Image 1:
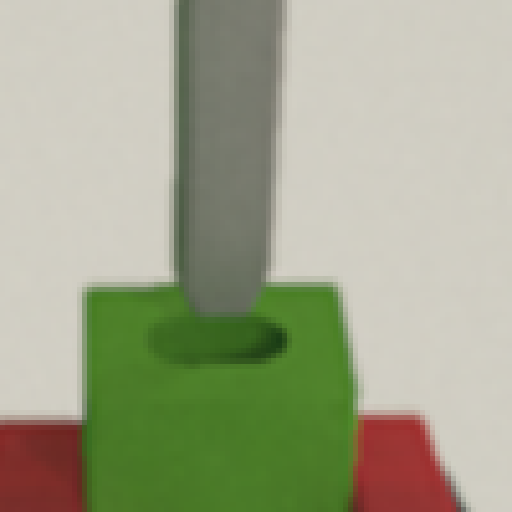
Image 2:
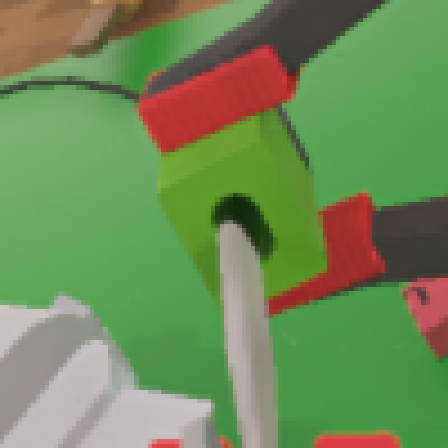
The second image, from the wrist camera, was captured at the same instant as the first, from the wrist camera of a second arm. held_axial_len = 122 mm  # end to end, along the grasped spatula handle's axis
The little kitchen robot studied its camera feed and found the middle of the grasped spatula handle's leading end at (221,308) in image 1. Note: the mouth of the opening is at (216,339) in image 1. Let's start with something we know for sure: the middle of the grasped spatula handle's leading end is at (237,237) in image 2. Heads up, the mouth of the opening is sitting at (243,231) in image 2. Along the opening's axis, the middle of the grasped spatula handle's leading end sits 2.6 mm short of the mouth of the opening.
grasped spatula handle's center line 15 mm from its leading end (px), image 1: (226,150)
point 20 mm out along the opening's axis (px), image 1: (221,126)
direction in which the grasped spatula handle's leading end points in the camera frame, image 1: [0.01, 0.81, 0.59]
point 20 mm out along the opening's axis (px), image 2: (247,285)
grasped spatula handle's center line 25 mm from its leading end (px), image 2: (245,306)
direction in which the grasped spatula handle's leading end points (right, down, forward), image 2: [-0.03, -0.45, 0.89]
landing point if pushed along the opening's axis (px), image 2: (237,231)
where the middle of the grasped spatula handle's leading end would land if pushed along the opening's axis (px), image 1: (220,333)
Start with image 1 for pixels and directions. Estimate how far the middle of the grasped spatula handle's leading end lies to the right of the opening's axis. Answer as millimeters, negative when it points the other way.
0.3
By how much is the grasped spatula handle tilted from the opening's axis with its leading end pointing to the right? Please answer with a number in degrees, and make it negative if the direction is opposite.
0
